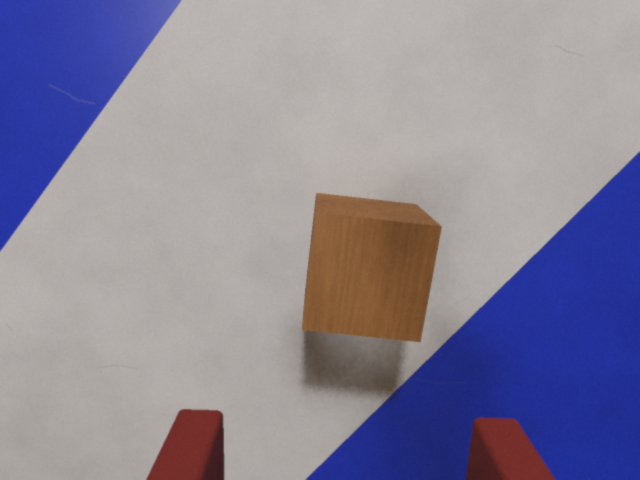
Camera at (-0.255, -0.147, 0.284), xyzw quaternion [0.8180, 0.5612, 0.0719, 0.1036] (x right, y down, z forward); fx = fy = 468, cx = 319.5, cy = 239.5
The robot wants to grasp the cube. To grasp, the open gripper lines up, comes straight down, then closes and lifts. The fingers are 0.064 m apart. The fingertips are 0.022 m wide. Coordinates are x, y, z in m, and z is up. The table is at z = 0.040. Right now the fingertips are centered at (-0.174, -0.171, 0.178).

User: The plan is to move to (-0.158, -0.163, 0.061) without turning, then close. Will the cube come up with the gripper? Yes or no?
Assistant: Yes

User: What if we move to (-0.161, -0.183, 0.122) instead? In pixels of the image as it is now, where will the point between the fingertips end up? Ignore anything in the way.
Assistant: (320, 386)

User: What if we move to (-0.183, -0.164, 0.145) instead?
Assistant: (351, 352)
